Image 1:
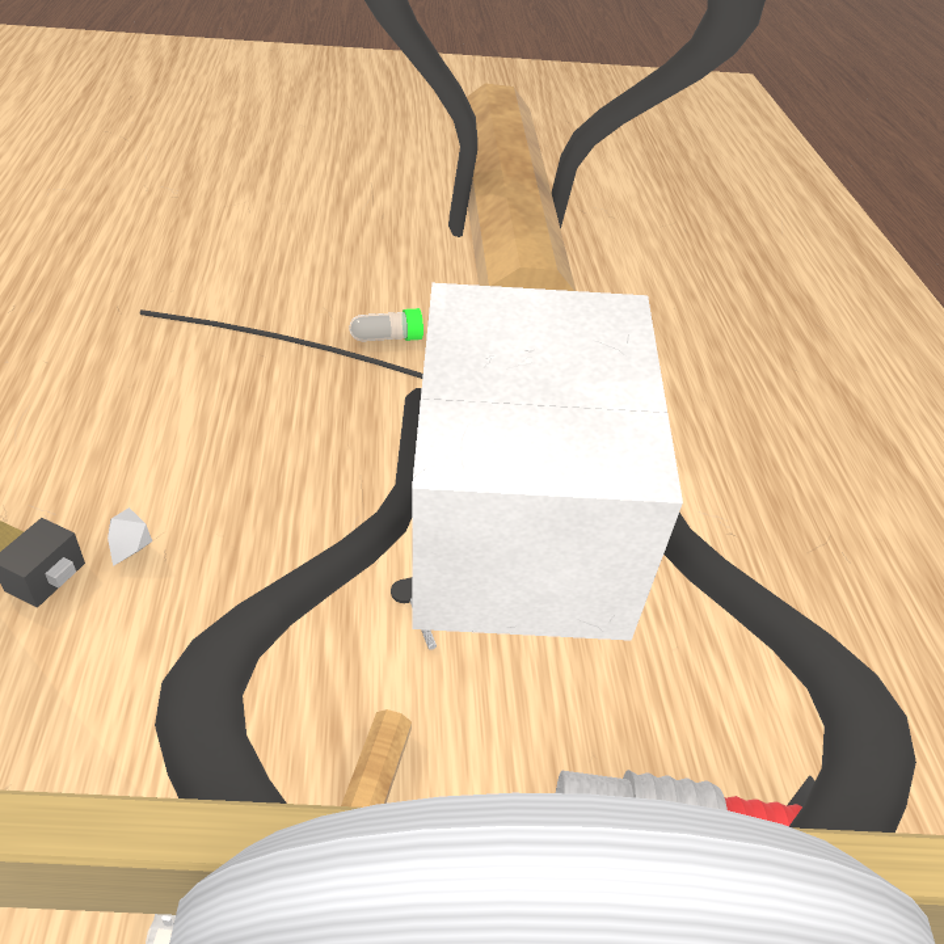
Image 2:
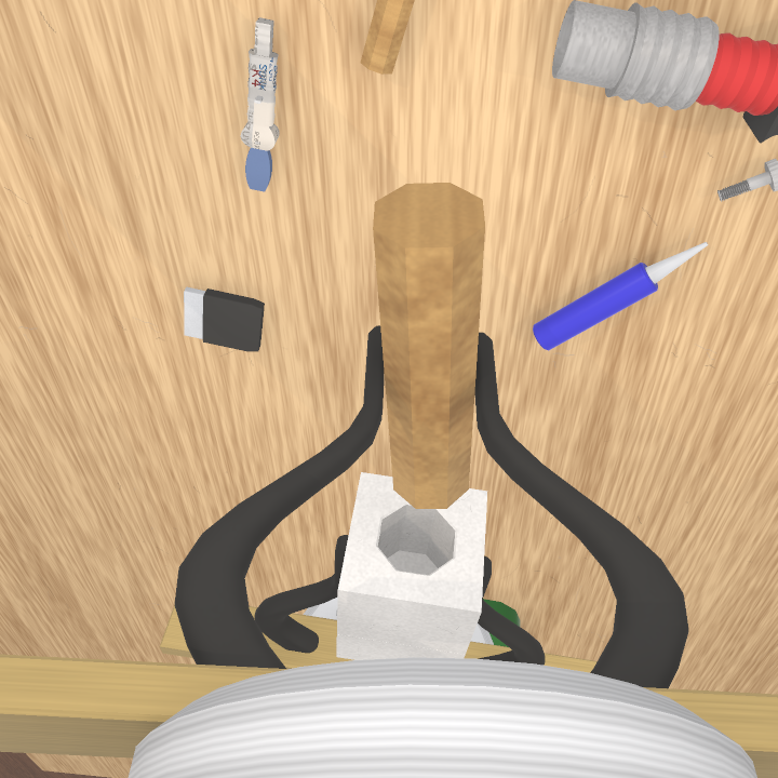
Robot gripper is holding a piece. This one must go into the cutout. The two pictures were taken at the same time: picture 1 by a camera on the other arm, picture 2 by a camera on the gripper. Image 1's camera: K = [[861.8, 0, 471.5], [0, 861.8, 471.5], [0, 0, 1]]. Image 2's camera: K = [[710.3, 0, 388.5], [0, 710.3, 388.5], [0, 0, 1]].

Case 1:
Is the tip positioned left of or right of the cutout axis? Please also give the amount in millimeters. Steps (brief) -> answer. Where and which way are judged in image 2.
Tip at (430, 476), cutout at (417, 537)
Gap along the axis ≈ 19.2 mm
Pushed straight in, it lands at (421, 526)
Its miss has a component of 2.1 px right
Scale that way ≈ 4.59 px/mm
Offset = 2.1 / 4.59 = 0.5 mm
Answer: Right, 0.5 mm
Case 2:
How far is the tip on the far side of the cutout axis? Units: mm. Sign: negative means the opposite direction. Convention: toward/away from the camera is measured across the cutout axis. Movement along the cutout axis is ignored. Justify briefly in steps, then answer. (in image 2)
Image 2: tip at (430, 476), cutout at (417, 537)
Image 1: tip at (529, 305), cutout at (529, 369)
Let g be the gap along the axis, d the offset away from image 2's camera, and s the offset to the right in image 2
s ≈ 0.4 mm
In image 2 it looks 12.2 mm out along the axis: 0.5 g + 0.87 d = 12.2
In image 1 it looks 10.7 mm out along the axis: 0.67 g - 0.74 d - 0.04 s = 10.7
Solving: g = 19.3 mm, d = 3.0 mm
Answer: 3.0
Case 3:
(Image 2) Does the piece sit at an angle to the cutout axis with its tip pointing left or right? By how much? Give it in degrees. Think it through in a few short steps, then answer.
Tip at (430, 476)
50 mm back along its center line: (429, 282)
If it were straight, that would be at (467, 283)
The difference has a component of 37.8 px left
At about 6.82 px/mm, that's 37.8 / 6.82 = 5.5 mm
Its tail end leans asin(5.5 / 50) = 6° that way, so its tip points right
Answer: Right, 6°
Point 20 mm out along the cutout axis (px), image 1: (527, 287)
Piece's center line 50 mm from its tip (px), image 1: (498, 148)
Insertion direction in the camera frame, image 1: [-0.03, 0.75, -0.66]
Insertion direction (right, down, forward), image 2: [-0.06, 0.66, 0.75]
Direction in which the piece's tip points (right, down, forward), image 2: [0.05, 0.66, 0.75]
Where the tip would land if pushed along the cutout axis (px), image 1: (531, 384)
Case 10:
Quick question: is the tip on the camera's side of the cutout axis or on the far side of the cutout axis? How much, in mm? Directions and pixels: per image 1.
Far side, 3.0 mm
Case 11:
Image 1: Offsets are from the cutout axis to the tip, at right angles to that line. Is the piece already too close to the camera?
No
